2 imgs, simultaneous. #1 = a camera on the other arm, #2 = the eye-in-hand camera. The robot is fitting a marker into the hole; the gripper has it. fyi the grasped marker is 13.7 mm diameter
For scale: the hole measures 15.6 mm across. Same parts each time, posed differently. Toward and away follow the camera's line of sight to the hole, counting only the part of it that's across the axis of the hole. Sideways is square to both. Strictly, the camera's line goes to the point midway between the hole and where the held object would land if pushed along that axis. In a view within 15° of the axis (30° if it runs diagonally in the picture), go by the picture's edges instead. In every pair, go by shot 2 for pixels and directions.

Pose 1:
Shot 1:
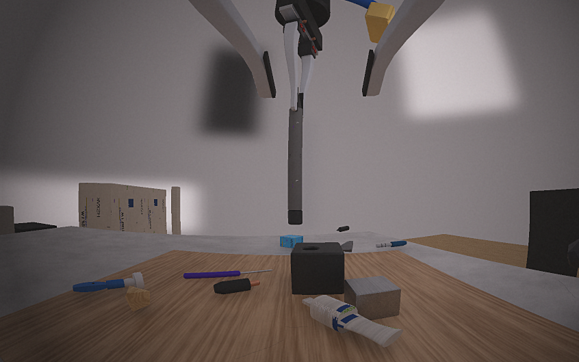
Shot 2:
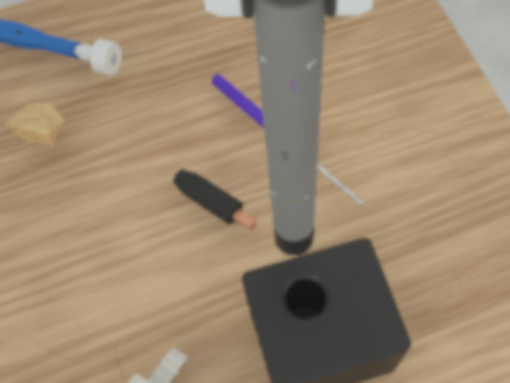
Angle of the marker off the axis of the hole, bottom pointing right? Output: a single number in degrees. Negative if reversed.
0
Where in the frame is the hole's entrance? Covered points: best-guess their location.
(305, 296)
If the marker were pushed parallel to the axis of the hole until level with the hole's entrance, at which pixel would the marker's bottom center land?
(294, 263)

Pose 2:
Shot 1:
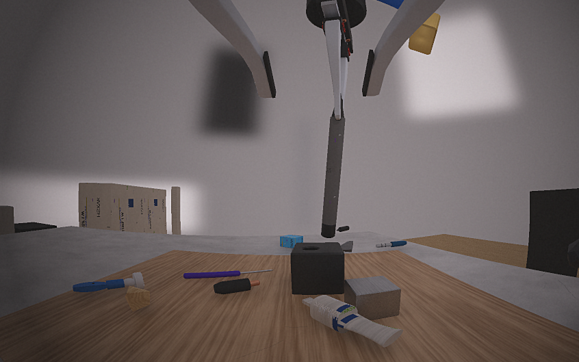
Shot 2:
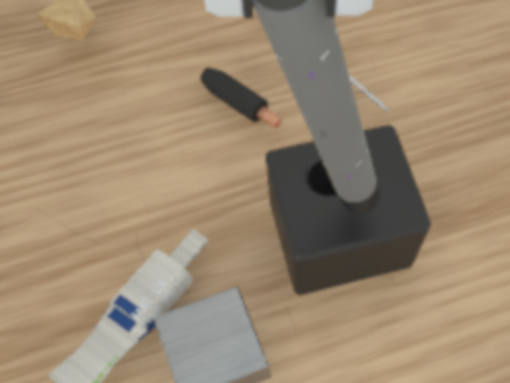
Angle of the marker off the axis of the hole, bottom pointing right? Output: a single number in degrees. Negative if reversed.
11
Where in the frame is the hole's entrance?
(328, 175)
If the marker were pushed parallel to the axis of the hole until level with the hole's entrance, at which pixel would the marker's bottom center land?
(357, 210)

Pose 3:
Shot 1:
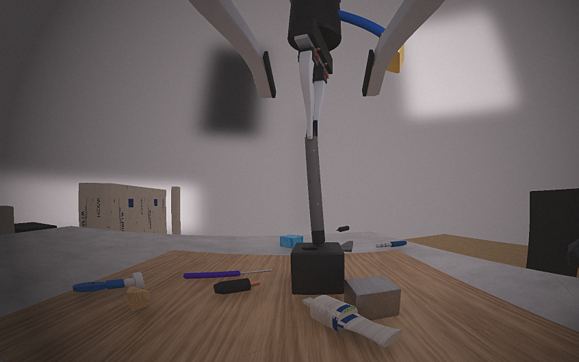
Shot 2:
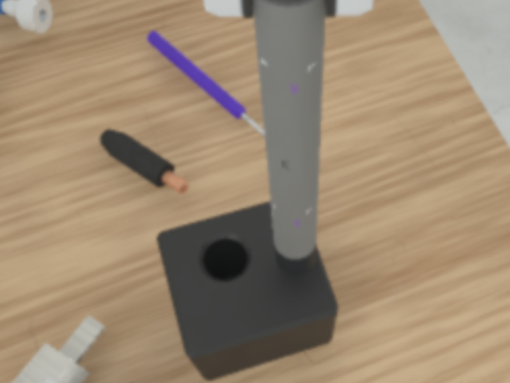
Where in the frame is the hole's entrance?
(225, 257)
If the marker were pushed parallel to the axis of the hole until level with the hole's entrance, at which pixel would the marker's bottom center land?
(295, 259)

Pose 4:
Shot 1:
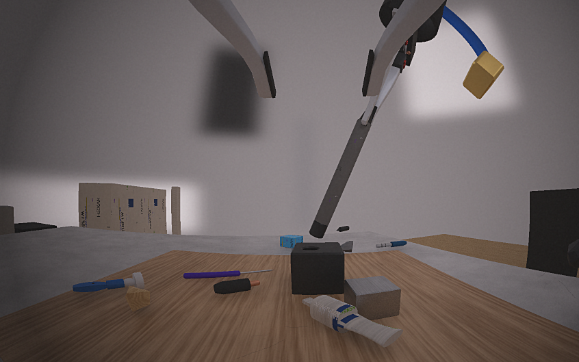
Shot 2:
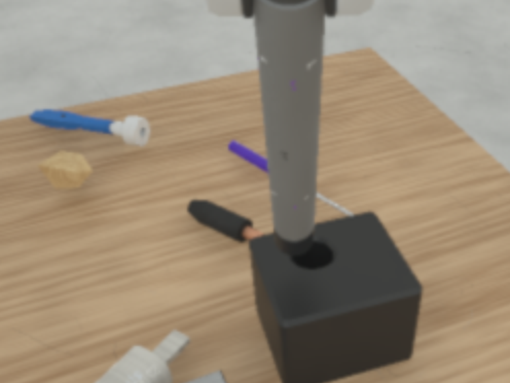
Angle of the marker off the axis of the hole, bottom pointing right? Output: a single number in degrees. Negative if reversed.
-1
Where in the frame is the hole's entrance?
(312, 252)
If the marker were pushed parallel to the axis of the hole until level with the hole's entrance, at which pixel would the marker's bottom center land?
(295, 266)

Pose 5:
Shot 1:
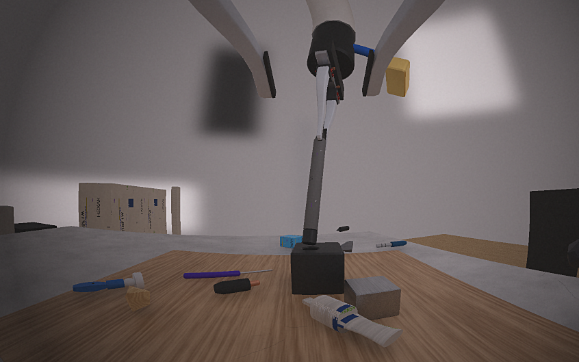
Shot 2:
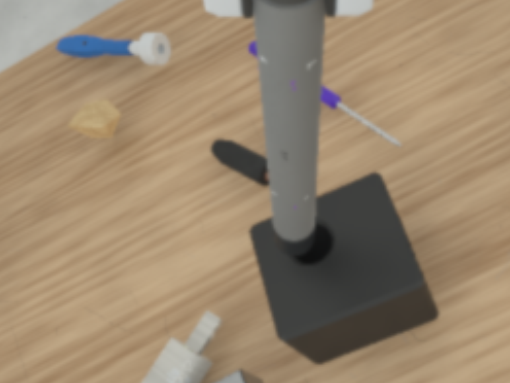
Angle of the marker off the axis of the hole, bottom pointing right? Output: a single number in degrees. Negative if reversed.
-15
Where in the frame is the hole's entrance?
(310, 242)
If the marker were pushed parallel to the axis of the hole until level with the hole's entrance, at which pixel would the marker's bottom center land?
(298, 243)

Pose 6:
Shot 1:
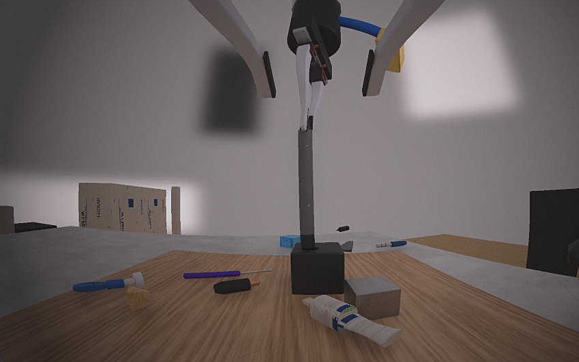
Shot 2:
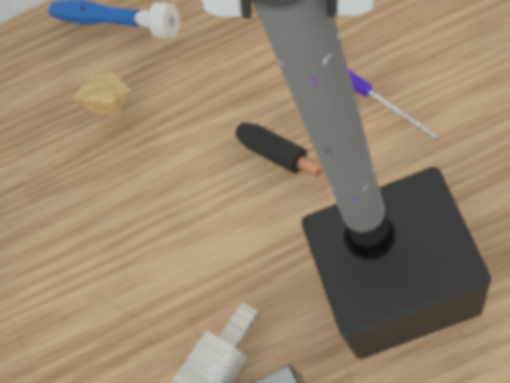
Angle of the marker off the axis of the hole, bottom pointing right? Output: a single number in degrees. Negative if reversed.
1
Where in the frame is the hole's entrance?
(369, 235)
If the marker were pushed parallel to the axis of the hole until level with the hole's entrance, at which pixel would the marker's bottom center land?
(369, 228)
